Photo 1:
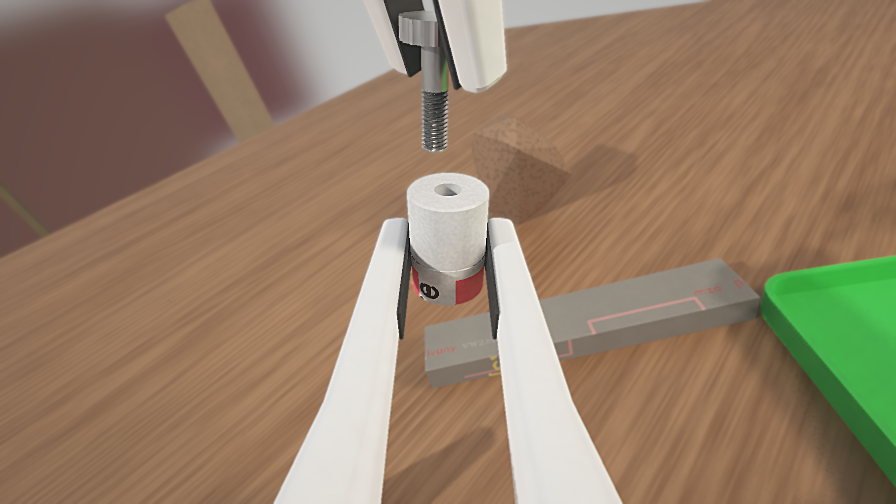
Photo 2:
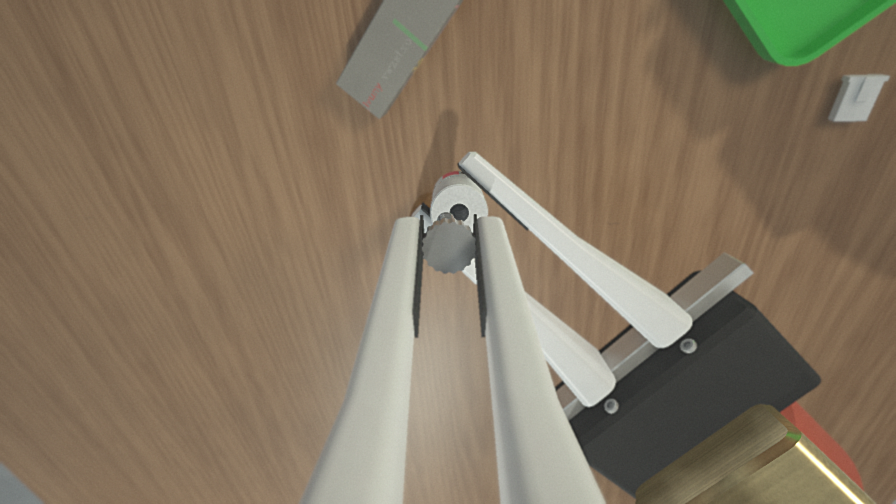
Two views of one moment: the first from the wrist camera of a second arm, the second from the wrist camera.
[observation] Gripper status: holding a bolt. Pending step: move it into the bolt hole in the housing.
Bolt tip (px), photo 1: (434,147)
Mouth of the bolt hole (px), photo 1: (447,189)
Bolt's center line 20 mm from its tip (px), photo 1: (435,32)
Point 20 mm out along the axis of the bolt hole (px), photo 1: (447,84)
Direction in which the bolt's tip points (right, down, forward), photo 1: [-0.03, 0.80, 0.60]
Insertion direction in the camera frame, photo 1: [0.00, 0.81, 0.58]
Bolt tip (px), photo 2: (445,220)
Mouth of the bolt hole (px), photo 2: (459,213)
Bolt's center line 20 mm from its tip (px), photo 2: (448,244)
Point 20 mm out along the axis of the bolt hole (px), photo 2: (461,234)
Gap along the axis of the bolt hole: 7.7 mm
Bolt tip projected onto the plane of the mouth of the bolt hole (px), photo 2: (445,213)
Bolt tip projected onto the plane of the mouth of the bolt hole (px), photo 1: (435,183)
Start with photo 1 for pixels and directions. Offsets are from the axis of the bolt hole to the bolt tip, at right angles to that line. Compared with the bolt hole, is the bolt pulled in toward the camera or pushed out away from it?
Pushed out
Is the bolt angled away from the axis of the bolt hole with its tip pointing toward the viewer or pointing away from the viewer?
Away
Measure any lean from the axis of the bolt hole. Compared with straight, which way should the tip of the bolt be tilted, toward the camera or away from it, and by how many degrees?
Toward the camera, 2°
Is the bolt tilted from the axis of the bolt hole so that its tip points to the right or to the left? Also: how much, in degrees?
Left, 1°
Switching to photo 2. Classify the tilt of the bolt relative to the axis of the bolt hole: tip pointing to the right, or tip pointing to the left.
Left
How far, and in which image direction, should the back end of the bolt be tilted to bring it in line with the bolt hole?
2° to the left
